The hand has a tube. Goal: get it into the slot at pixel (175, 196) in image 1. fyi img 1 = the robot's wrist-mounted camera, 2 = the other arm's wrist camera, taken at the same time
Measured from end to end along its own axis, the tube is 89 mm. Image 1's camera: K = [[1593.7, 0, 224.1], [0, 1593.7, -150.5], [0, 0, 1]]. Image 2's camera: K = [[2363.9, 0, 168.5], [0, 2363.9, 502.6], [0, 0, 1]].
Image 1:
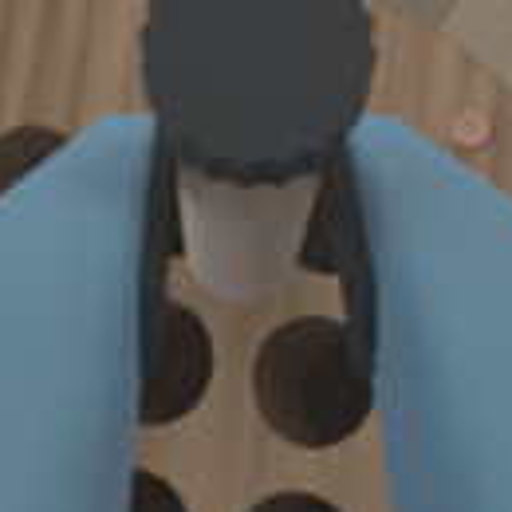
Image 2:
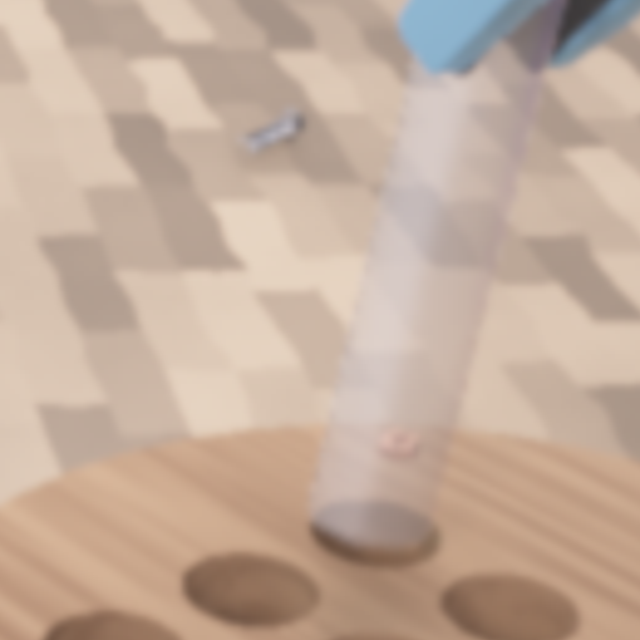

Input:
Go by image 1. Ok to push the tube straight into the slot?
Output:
No. Swing the tube's back end 11.9 degrees left, pivoting on its tip. Shift the tube 9.9 mm left and 7.5 mm up in the image. Then slide it straight in.
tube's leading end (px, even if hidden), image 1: (241, 246)
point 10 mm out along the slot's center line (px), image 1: (157, 182)
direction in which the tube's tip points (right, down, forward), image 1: [0.00, 0.39, 0.92]
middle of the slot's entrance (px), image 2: (251, 588)
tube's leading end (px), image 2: (366, 527)
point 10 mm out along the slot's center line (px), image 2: (259, 510)
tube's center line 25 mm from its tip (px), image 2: (419, 311)
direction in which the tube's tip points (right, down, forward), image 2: [-0.19, 0.92, 0.35]
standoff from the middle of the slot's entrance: 7.0 mm
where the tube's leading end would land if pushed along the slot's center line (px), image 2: (359, 581)
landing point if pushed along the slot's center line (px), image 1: (252, 254)
